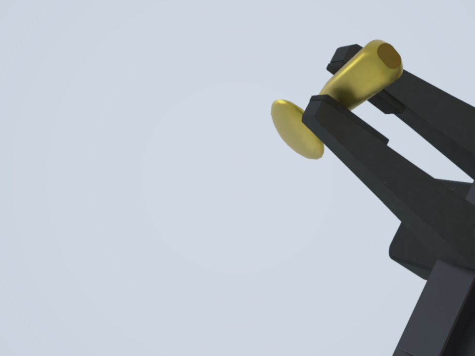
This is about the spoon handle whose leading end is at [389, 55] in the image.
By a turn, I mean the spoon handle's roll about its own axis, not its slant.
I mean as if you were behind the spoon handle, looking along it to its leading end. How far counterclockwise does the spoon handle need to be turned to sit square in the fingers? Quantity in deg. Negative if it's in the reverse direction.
-22

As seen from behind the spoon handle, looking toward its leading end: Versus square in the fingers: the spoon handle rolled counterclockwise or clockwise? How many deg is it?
counterclockwise, 22°

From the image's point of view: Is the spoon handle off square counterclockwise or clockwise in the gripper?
clockwise

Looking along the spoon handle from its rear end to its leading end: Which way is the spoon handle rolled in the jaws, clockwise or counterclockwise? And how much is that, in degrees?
counterclockwise, 22°
